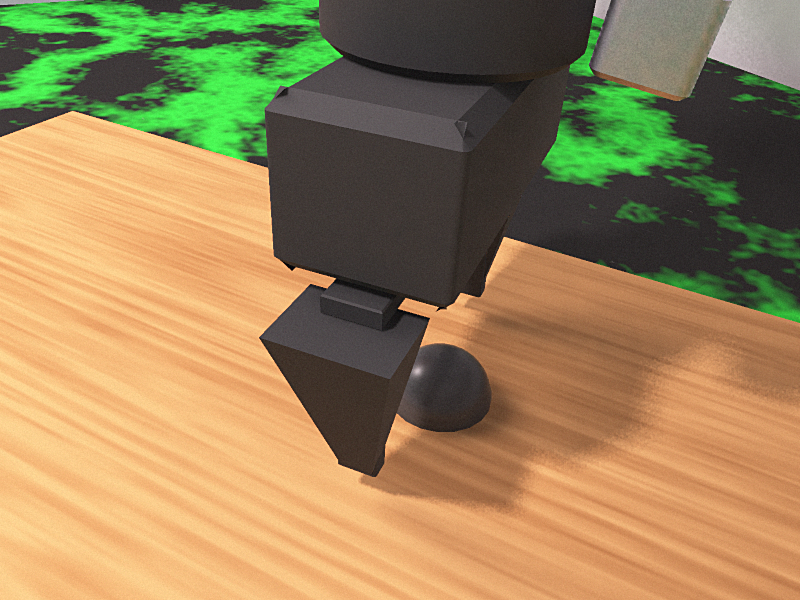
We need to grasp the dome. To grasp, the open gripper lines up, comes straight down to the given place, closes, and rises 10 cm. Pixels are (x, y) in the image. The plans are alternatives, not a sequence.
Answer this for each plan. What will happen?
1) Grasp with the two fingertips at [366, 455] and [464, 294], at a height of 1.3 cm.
It slips out of the fingers as they lift.
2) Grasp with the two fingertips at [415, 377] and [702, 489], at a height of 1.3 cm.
A finger hits the dome on the way in.
